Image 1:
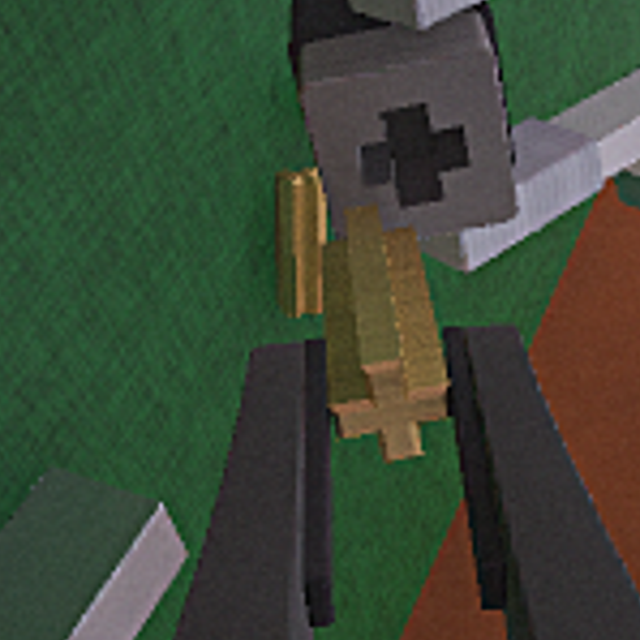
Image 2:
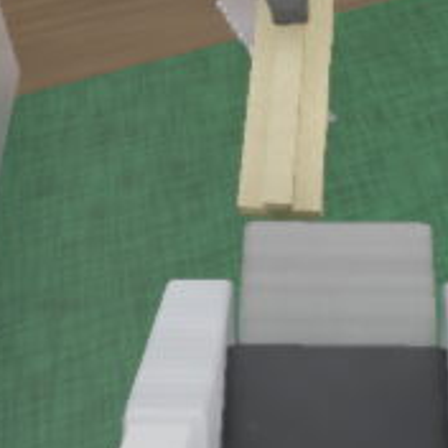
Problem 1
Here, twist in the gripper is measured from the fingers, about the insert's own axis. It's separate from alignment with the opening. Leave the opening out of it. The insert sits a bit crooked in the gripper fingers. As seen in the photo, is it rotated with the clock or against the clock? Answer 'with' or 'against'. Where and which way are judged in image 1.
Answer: against
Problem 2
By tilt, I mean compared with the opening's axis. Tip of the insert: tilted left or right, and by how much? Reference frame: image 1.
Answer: Left by 2°
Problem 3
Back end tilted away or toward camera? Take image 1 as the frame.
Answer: toward
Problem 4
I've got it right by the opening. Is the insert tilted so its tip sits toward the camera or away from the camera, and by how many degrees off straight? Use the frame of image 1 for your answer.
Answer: Tip away from the camera, 3°
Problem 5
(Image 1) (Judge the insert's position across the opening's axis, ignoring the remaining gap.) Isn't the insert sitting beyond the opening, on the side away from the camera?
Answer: Yes
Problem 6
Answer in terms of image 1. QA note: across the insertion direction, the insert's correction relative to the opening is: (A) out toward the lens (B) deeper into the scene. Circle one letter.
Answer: A
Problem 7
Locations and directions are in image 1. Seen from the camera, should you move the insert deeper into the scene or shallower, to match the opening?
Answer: Shallower
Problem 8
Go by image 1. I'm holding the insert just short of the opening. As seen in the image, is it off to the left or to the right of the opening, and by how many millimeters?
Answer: To the left, 6.9 mm
